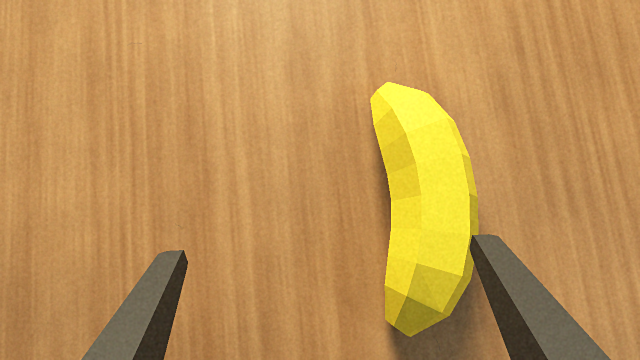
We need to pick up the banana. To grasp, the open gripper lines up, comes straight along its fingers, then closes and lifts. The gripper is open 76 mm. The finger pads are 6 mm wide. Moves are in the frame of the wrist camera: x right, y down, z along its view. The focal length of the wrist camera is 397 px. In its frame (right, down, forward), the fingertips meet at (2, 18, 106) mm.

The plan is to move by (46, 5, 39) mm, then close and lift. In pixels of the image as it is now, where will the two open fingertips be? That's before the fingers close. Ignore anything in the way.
(347, 249) and (555, 239)

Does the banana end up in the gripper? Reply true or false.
false
